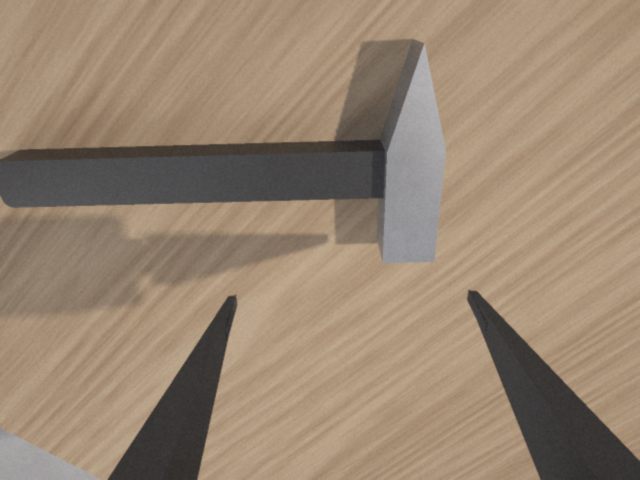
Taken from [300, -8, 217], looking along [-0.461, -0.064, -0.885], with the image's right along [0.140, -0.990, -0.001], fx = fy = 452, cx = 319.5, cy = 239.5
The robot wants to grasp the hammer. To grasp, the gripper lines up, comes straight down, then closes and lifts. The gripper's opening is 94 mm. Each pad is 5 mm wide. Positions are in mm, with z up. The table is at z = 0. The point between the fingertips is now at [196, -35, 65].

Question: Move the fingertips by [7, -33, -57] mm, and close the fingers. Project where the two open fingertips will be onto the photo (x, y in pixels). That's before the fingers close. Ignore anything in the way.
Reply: [318, 231] and [501, 227]

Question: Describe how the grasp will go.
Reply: It's held firmly, and lifts cleanly.

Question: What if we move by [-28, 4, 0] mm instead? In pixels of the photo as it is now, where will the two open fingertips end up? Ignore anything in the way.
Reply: [224, 350] and [440, 346]

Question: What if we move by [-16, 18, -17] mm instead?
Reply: [201, 301] and [407, 297]

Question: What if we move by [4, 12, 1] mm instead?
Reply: [207, 289] and [442, 284]

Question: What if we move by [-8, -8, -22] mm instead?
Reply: [260, 286] and [465, 282]

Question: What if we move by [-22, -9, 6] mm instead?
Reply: [254, 353] and [477, 349]

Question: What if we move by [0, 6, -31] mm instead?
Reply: [235, 260] and [436, 255]

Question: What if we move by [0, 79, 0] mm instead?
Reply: [39, 276] and [274, 271]
